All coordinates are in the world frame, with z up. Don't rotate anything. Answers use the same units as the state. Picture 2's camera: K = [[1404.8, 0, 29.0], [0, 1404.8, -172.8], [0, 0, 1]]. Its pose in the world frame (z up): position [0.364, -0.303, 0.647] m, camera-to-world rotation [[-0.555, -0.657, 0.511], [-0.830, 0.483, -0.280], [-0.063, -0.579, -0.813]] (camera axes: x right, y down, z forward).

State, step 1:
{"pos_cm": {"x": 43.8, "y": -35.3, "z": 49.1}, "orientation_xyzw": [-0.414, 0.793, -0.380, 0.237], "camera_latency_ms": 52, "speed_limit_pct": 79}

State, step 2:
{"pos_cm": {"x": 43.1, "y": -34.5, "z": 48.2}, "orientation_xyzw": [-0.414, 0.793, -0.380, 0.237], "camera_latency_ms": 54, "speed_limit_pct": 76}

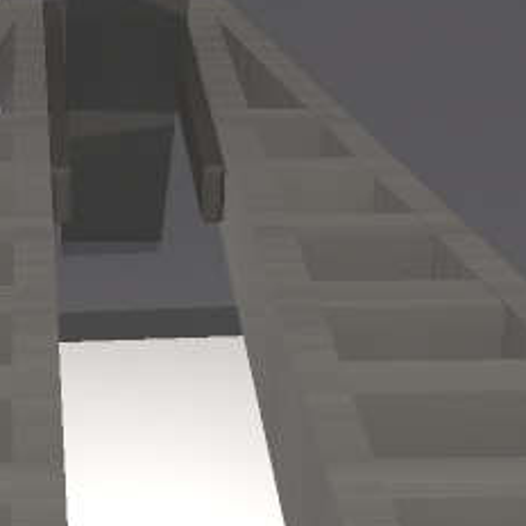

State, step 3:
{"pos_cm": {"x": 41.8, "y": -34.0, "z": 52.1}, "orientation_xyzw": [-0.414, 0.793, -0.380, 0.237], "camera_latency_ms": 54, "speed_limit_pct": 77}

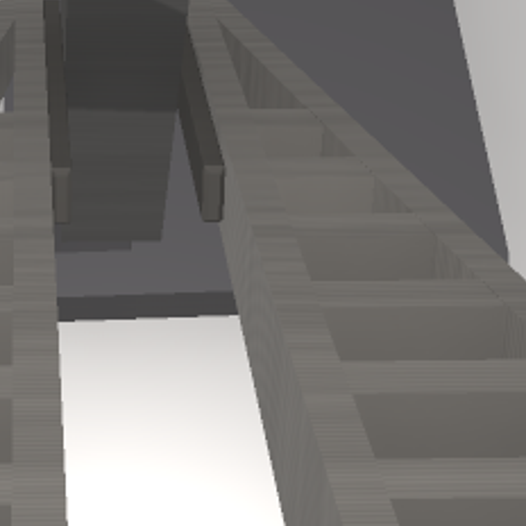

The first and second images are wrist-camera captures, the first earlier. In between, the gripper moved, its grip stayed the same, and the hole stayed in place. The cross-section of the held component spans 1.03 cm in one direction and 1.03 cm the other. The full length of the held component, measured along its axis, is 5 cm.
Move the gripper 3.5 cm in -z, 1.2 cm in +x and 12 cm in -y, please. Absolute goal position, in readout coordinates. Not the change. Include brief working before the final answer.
Now at {"x": 41.8, "y": -34.0, "z": 52.1}
Move by {"x": 1.2, "y": -12.0, "z": -3.5}
x: 41.8 + 1.2 = 43.0
y: -34.0 - 12.0 = -46.0
z: 52.1 - 3.5 = 48.6
Final answer: {"x": 43.0, "y": -46.0, "z": 48.6}

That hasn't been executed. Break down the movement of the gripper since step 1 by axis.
{"x": -2.0, "y": 1.3, "z": 3.0}
